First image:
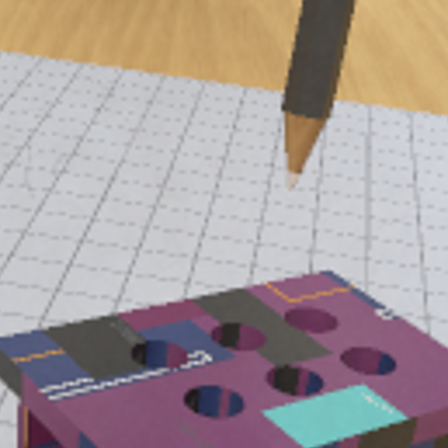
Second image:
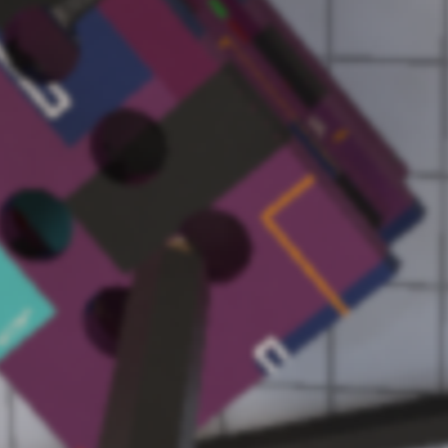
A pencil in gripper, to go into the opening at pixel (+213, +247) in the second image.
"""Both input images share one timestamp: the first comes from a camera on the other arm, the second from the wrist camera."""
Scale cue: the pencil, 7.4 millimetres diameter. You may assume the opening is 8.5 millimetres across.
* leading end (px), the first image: [289, 190]
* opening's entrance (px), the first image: [311, 319]
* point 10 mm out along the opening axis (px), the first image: [321, 261]
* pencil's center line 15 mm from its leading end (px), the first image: [311, 86]
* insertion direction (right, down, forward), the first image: [-0.11, 0.82, 0.56]
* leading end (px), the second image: [178, 241]
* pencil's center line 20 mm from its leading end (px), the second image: [167, 315]
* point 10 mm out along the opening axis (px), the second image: [192, 273]
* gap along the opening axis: 20.0 mm
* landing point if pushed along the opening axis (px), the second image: [222, 190]
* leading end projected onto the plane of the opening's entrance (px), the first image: [271, 310]
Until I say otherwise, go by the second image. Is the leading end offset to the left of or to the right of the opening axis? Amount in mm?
1.1 mm right
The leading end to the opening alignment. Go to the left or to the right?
left
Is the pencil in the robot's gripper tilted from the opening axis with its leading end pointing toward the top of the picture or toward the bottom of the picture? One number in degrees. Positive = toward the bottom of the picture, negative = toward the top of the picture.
-3
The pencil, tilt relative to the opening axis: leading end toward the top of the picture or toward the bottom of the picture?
up
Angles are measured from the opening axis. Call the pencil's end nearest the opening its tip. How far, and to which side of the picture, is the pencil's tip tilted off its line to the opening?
10° to the left
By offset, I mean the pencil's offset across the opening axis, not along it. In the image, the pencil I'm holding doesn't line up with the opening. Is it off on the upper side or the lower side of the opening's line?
upper
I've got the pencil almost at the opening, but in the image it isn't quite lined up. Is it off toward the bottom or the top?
top
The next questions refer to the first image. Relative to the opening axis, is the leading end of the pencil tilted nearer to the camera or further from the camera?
nearer
